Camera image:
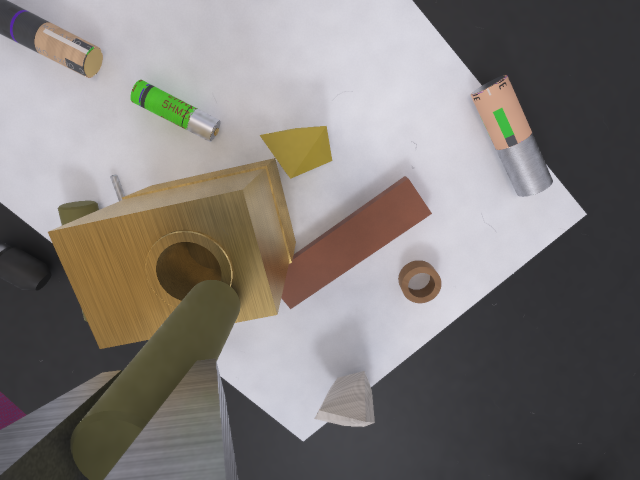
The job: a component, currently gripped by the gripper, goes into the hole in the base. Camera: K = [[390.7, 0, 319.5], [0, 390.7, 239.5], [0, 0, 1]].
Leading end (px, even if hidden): [214, 303]
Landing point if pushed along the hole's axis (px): [214, 302]
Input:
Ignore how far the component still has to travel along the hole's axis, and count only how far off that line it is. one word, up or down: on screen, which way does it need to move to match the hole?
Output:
up
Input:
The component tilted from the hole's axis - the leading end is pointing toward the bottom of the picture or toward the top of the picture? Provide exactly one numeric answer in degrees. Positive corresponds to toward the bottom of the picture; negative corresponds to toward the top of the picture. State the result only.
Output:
2
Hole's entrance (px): [188, 272]
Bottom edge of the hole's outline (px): [192, 302]
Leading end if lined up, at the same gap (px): [188, 273]
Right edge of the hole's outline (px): [221, 272]
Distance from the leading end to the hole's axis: 17 mm
